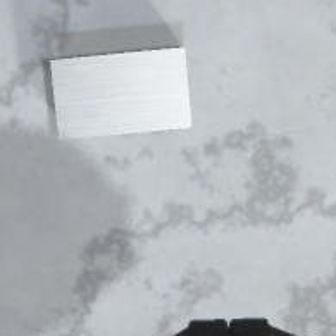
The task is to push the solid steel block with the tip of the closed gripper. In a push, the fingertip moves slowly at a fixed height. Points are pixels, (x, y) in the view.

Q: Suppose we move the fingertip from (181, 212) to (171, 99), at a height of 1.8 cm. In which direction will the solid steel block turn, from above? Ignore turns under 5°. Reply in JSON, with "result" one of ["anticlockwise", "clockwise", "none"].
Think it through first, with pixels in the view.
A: In the view, it goes mostly up.
The center of mass is at (122, 91).
The push's line passes right of the center of mass.
Pushing up, right of the center of mass, turns it counterclockwise.
Answer: {"result": "anticlockwise"}
